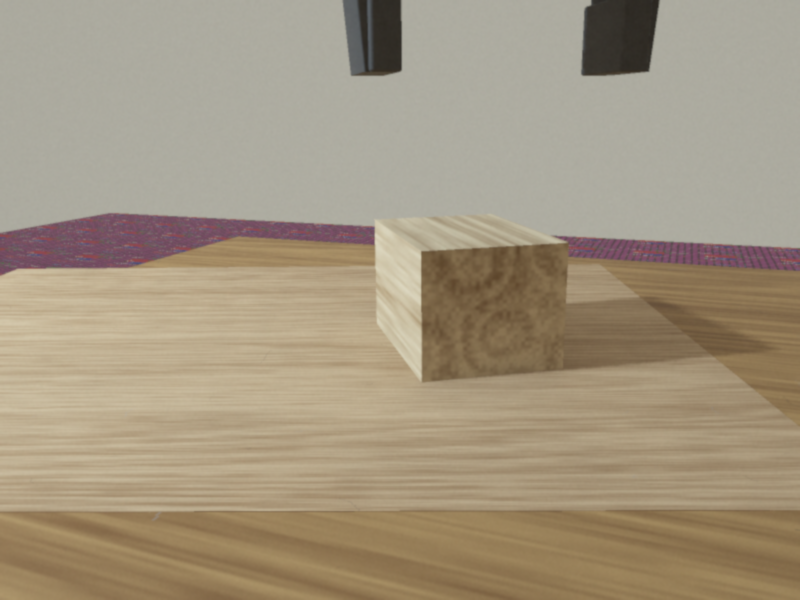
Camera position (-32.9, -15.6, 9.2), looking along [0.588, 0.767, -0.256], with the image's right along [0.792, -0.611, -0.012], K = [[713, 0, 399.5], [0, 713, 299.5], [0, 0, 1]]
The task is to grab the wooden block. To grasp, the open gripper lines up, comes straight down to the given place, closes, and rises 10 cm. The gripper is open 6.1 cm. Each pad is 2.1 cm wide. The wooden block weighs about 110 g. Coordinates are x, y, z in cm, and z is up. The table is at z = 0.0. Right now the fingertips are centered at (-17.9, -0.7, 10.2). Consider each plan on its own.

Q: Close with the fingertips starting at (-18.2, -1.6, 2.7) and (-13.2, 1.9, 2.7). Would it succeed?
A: No

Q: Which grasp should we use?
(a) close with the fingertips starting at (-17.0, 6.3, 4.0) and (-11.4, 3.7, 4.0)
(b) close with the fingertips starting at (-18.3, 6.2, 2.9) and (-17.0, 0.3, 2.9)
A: (a)

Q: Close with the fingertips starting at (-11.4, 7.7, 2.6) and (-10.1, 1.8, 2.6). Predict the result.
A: A finger hits the wooden block on the way in.
